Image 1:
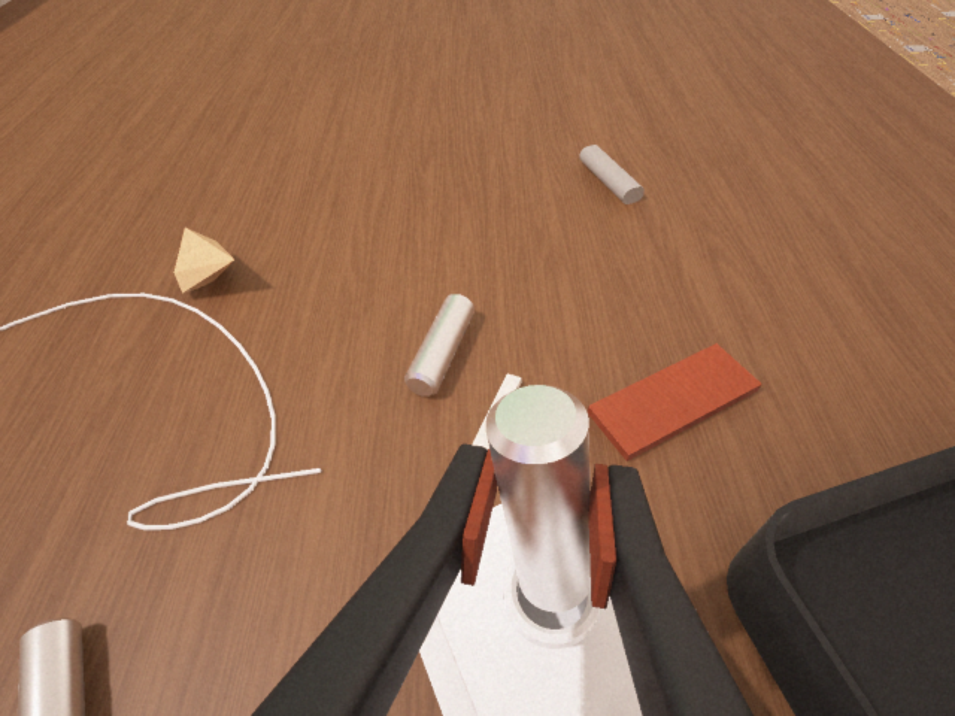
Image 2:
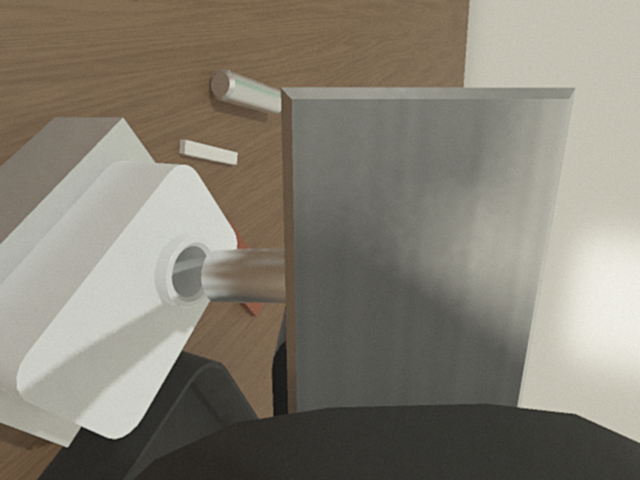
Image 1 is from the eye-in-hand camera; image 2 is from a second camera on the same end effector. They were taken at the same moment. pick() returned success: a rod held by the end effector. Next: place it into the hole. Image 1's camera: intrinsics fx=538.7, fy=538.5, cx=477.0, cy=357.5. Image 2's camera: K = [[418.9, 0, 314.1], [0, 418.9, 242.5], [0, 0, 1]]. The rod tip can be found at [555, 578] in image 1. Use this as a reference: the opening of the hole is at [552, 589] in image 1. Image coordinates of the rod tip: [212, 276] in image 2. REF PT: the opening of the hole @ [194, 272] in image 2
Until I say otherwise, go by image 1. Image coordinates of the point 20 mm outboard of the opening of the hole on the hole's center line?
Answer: [559, 561]
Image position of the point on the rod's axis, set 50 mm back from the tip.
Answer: [539, 450]
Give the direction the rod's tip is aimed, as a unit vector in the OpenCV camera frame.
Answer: [0.15, 0.73, 0.66]
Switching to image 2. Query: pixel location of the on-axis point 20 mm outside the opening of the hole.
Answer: [241, 282]
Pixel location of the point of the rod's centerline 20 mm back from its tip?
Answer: [264, 275]
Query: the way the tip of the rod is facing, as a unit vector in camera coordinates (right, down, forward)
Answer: [-0.93, 0.04, 0.36]
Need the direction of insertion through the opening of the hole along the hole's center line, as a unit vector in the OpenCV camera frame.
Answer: [-0.90, -0.13, 0.42]
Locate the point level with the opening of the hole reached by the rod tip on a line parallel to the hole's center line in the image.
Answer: [194, 272]
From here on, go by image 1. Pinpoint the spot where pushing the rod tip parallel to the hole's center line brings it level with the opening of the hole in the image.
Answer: [552, 588]
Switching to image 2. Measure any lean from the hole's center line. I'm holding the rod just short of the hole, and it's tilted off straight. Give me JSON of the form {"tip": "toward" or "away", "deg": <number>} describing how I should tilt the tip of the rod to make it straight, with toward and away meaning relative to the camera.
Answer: {"tip": "away", "deg": 2}
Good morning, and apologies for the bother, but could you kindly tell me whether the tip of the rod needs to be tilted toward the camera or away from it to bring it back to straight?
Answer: Away
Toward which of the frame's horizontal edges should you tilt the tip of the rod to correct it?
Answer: Toward the top edge
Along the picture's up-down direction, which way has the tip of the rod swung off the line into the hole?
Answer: Downward
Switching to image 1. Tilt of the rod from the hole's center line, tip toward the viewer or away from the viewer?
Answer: Toward
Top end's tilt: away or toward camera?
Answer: away
